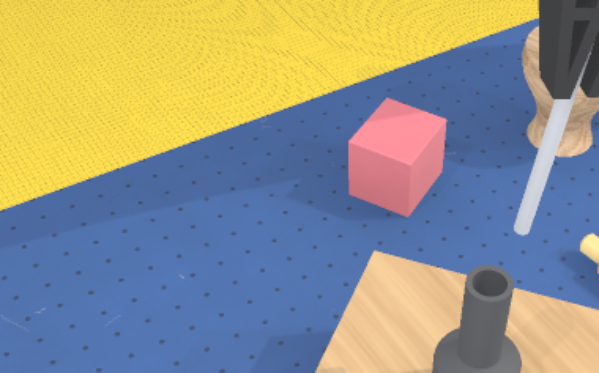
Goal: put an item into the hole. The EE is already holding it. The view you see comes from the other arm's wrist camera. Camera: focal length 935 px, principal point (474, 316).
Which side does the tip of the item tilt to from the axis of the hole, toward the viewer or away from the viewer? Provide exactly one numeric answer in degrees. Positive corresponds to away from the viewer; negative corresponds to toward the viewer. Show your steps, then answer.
Tip at (521, 229)
30 mm back along its center line: (547, 150)
If it were straight, that would be at (536, 149)
The difference has a component of 2.0 px away from the viewer
At about 2.43 px/mm, that's 2.0 / 2.43 = 0.8 mm
Its tail end leans asin(0.8 / 30) = 2° that way, so its tip points toward the viewer
Answer: -2
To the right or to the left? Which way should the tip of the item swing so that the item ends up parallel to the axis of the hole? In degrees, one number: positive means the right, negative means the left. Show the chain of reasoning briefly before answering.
Tip at (521, 229)
30 mm back along its center line: (547, 150)
If it were straight, that would be at (536, 149)
The difference has a component of 11.8 px to the right
At about 3.76 px/mm, that's 11.8 / 3.76 = 3.1 mm
Its tail end leans asin(3.1 / 30) = 6° that way, so its tip points to the left
Answer: 6
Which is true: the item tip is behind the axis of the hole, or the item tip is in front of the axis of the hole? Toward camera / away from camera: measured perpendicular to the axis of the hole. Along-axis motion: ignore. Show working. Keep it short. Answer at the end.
Tip at (521, 229), hole at (489, 283)
Gap along the axis ≈ 2.9 mm
Pushed straight in, it lands at (520, 236)
Its miss has a component of 51.4 px away from the viewer
Scale that way ≈ 2.54 px/mm
Offset = 51.4 / 2.54 = 20.2 mm
Answer: behind
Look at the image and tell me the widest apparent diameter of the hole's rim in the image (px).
36 px
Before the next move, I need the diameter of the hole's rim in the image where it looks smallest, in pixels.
26 px
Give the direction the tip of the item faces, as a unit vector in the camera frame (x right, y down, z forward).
[-0.20, 0.63, 0.75]
